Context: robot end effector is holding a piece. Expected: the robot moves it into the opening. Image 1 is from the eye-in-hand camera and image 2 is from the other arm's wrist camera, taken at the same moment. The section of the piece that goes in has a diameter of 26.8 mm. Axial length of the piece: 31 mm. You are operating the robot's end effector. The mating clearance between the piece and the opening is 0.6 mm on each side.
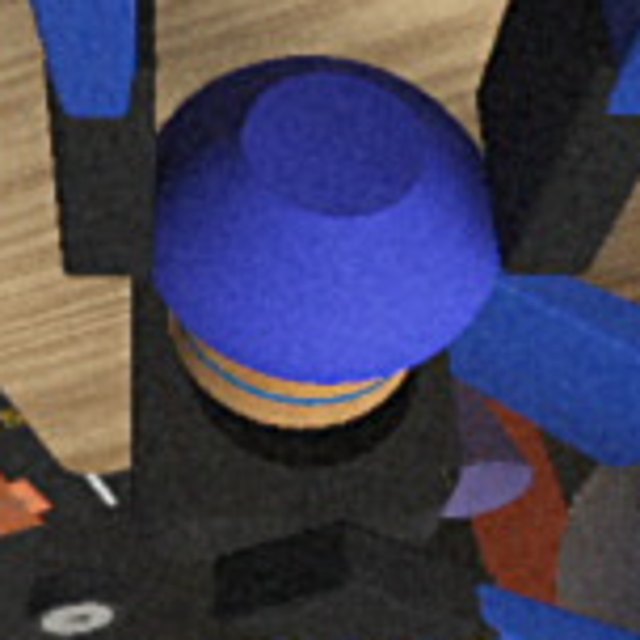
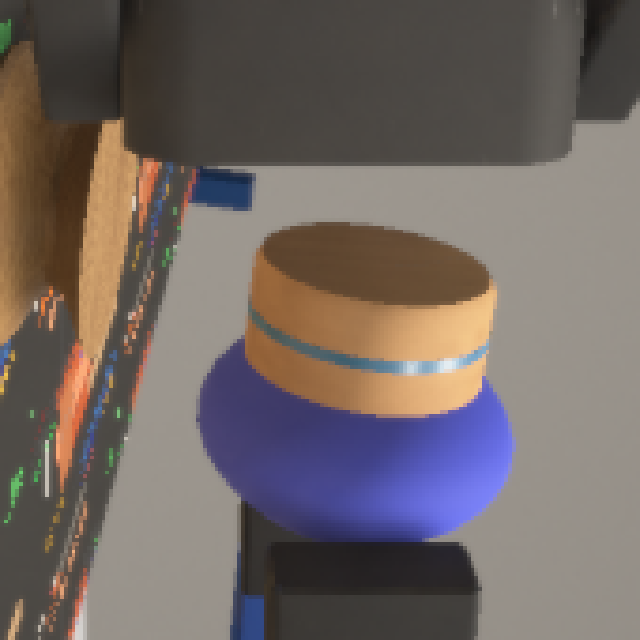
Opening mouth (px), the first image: x=302, y=357
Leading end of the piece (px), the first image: x=291, y=321
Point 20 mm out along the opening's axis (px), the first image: x=320, y=279
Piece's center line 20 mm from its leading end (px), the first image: x=317, y=212
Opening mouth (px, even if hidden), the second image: x=347, y=110
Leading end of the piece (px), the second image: x=375, y=260
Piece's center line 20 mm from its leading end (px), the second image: x=352, y=424
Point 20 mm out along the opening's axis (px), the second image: x=339, y=286
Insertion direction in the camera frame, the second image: [0.00, -0.96, -0.29]
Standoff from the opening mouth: 18 mm
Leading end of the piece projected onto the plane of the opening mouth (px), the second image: x=383, y=102
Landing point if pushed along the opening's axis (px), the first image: x=277, y=391

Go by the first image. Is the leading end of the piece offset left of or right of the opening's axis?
Left

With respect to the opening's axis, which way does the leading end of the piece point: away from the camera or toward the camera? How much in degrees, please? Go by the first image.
Toward, 6 degrees

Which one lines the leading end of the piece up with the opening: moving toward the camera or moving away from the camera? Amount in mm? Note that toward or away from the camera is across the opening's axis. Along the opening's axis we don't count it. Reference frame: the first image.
Away, 5 mm

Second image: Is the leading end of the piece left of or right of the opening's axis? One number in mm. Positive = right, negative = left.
4

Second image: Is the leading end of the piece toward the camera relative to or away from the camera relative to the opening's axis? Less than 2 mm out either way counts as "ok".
Away

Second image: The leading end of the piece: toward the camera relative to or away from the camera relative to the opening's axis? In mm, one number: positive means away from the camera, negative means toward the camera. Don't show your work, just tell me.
4

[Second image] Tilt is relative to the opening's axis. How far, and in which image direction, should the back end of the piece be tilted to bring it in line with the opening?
5° to the right

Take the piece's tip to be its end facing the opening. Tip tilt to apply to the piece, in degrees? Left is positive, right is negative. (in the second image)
+5°
